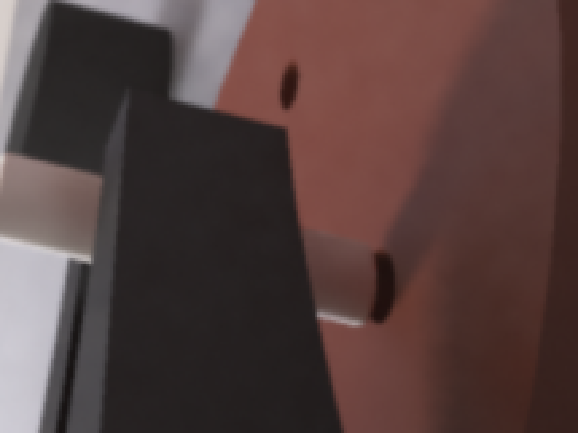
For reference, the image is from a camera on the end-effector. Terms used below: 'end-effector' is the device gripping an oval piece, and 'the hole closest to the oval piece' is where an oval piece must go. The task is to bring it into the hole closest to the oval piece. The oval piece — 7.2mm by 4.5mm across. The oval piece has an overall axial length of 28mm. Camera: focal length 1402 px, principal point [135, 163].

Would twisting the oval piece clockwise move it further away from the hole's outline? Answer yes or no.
Yes
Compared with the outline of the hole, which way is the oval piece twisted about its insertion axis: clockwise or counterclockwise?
It's twisted clockwise.
